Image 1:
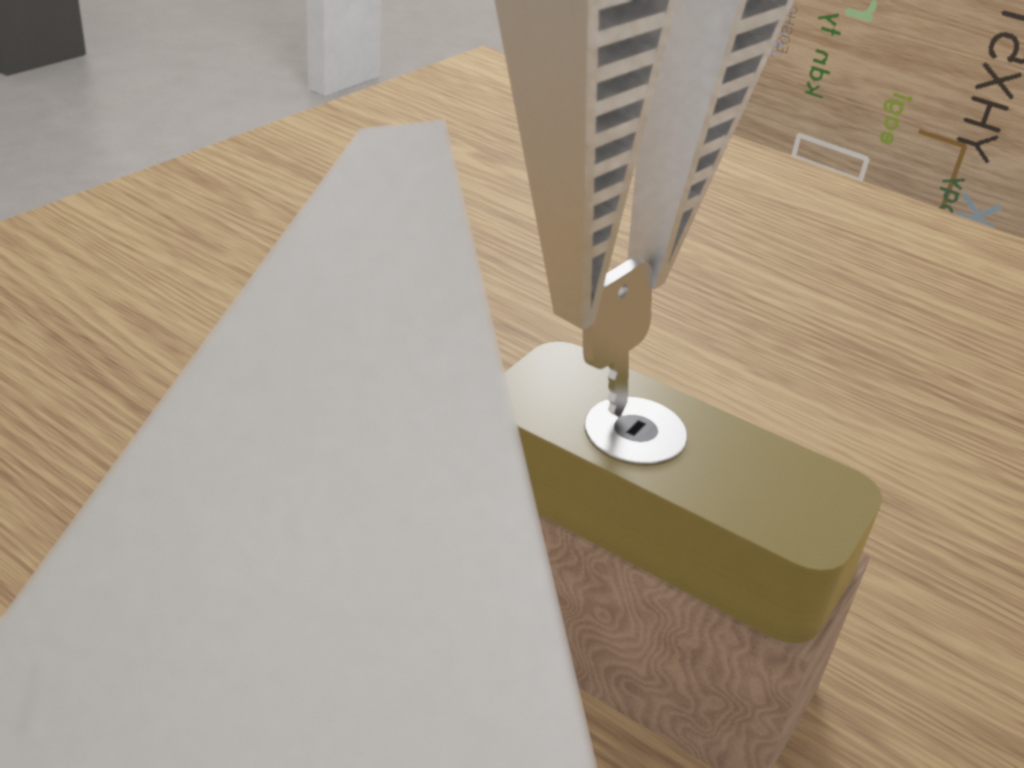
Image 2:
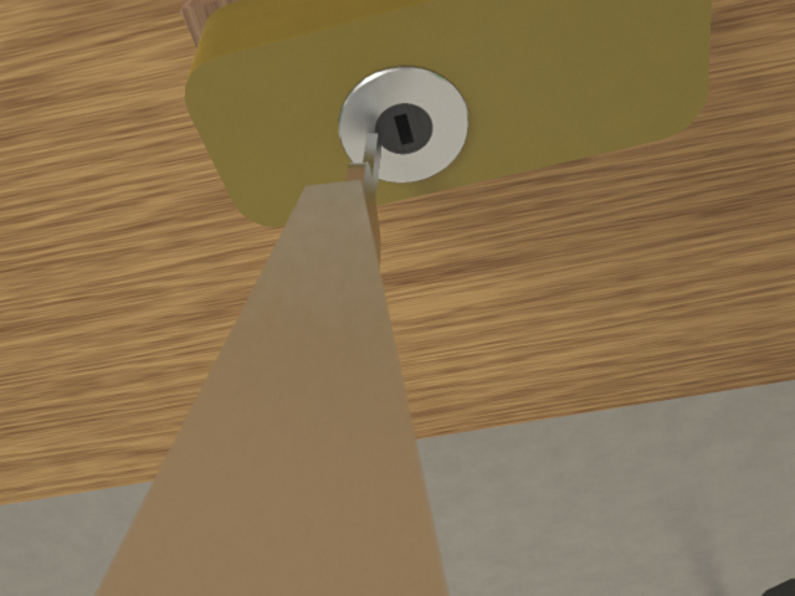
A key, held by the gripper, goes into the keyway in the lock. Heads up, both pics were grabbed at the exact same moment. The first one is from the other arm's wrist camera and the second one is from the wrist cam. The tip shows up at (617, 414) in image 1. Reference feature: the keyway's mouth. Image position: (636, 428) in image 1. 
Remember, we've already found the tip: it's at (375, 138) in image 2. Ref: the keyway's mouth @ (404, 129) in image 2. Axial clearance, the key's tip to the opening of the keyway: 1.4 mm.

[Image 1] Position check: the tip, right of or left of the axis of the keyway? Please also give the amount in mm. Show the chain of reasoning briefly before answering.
Tip at (617, 414), keyway at (636, 428)
Gap along the axis ≈ 1.4 mm
Pushed straight in, it lands at (616, 418)
Its miss has a component of 21.2 px left
Scale that way ≈ 3.46 px/mm
Offset = 21.2 / 3.46 = 6.1 mm
Answer: Left, 6.1 mm
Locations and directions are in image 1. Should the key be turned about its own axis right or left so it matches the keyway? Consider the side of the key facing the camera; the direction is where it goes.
Right
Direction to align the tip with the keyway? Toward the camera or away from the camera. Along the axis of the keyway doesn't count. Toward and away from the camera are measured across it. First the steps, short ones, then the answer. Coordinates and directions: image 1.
Image 1: tip at (617, 414), keyway at (636, 428)
Image 2: tip at (375, 138), keyway at (404, 129)
Let g be the gap along the axis, d the offset away from image 1's camera, and s the offset to the right in image 1
s ≈ -6.1 mm
In image 1 it looks 2.8 mm out along the axis: 0.79 g + 0.61 d + 0.01 s = 2.8
In image 2 it looks 1.3 mm out along the axis: 0.52 g - 0.74 d - 0.44 s = 1.3
Solving: g = 1.4 mm, d = 2.9 mm
Answer: Toward
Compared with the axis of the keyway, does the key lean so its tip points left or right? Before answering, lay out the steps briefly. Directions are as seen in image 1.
Tip at (617, 414)
30 mm back along its center line: (617, 327)
If it were straight, that would be at (633, 329)
The difference has a component of 15.4 px left
At about 3.65 px/mm, that's 15.4 / 3.65 = 4.2 mm
Its rear end leans asin(4.2 / 30) = 8° that way, so its tip points right
Answer: Right
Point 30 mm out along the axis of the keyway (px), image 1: (653, 342)
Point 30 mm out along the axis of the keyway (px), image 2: (412, 208)
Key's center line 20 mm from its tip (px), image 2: (367, 196)
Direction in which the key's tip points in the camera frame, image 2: [0.06, -0.75, 0.66]
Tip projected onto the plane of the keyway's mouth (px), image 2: (375, 135)
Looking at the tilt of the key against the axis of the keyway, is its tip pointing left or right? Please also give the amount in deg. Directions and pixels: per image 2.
Right, 7 degrees
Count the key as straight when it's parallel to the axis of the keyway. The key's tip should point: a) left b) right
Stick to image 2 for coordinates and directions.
a
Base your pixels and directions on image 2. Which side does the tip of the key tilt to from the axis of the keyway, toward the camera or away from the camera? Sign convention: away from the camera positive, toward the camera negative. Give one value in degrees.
-5
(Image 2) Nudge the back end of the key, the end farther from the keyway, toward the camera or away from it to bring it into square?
Toward the camera
